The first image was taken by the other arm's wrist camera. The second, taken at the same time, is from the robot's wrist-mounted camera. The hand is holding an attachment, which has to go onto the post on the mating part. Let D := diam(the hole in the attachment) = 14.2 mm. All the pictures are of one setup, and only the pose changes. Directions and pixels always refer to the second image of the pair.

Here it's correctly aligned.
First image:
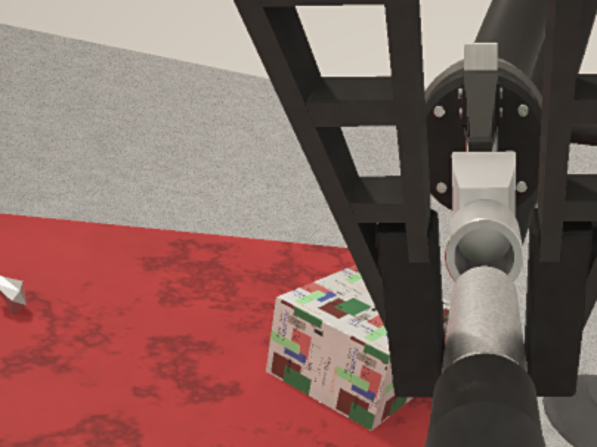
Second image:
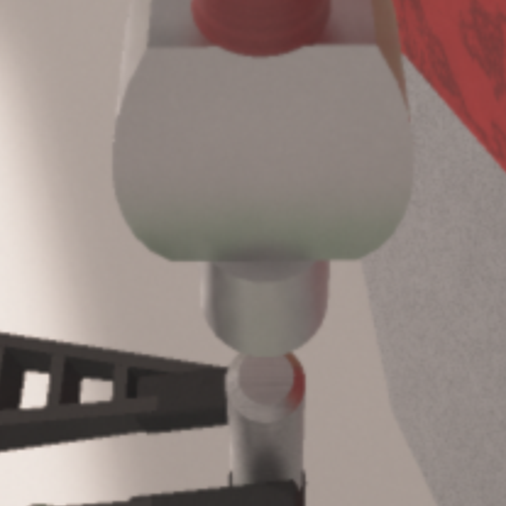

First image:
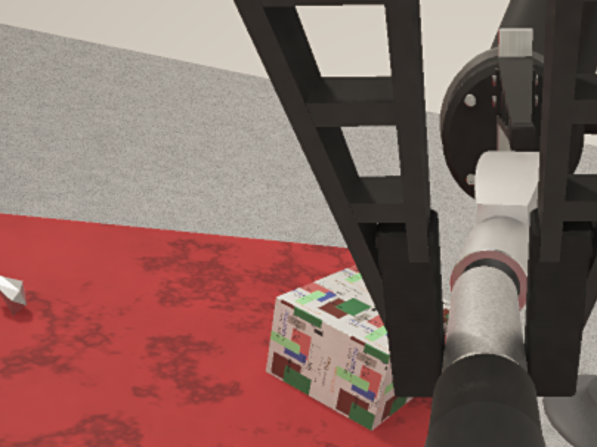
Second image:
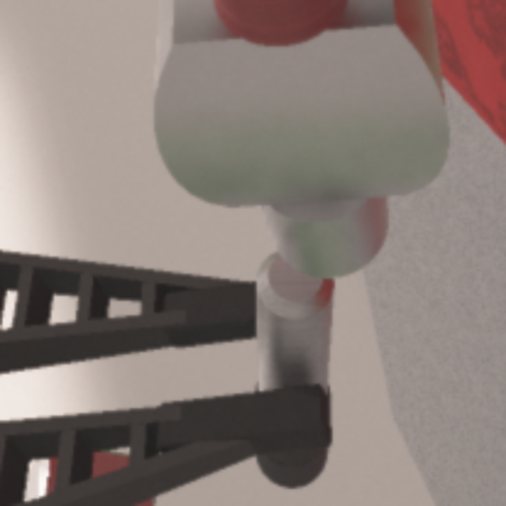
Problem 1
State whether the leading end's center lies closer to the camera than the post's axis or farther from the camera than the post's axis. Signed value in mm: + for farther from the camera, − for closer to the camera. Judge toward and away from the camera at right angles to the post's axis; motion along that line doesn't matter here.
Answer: -0.8

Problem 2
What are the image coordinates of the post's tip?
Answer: (295, 276)

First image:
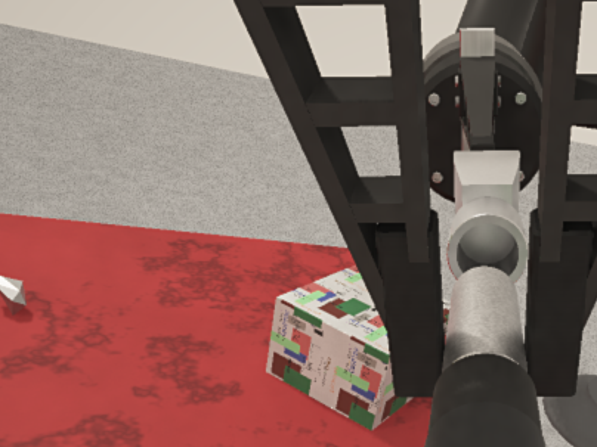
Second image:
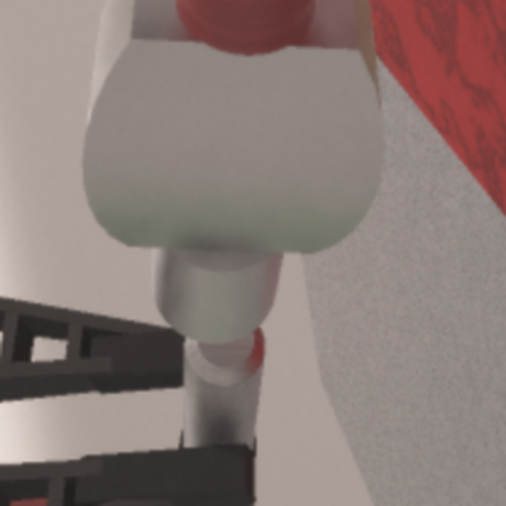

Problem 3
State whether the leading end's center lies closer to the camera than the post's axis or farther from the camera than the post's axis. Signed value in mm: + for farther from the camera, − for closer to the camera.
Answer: -0.9

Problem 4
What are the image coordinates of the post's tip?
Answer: (225, 339)
